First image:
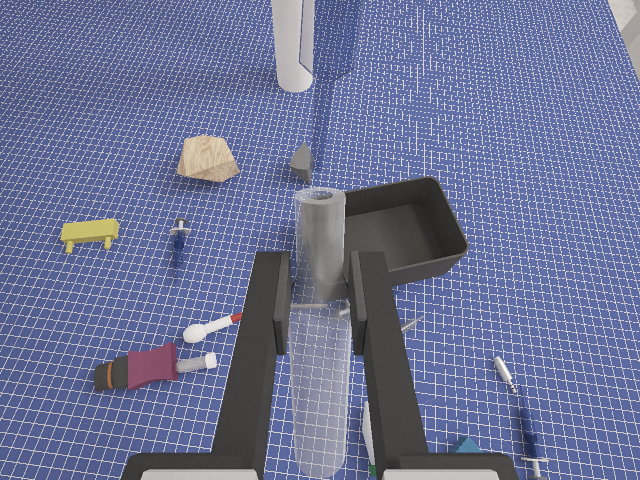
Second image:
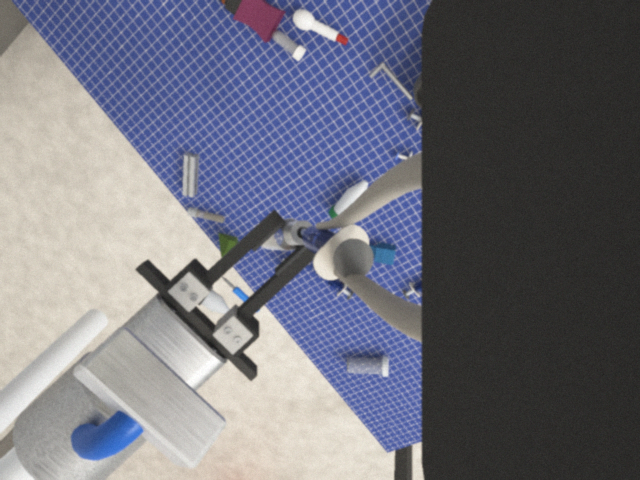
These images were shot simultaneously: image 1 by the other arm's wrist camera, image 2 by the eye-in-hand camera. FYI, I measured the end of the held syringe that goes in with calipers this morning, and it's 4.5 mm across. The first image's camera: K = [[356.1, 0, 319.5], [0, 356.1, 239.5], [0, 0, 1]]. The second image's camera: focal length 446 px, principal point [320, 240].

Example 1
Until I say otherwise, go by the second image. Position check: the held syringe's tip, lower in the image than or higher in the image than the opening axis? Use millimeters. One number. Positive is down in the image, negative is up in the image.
0.0
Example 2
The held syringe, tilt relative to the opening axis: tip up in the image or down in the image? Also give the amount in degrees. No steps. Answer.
Up, 9°
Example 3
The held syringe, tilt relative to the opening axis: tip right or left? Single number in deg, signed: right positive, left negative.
1
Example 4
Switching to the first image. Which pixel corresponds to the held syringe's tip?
[316, 168]
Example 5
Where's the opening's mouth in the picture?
[320, 195]
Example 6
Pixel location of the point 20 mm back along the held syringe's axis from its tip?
[324, 87]
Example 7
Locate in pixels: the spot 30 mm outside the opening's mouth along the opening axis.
[320, 74]
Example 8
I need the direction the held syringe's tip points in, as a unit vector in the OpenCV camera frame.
[-0.10, 0.83, 0.55]
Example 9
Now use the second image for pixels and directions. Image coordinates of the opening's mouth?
[303, 232]
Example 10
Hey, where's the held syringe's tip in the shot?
[303, 232]
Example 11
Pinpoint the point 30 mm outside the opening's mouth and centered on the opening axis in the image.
[316, 230]
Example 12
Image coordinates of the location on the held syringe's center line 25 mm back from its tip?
[315, 238]
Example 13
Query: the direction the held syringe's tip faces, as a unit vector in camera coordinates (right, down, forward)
[-0.25, -0.14, 0.96]
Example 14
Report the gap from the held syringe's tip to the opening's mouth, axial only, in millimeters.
7.6 mm
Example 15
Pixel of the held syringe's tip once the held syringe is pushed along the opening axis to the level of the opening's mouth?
[300, 232]
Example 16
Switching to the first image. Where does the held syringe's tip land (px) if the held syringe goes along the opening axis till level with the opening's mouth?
[316, 196]
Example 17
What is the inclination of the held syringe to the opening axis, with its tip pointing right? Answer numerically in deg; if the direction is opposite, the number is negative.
-6
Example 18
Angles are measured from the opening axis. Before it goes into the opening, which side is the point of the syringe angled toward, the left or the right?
It's angled toward the left.
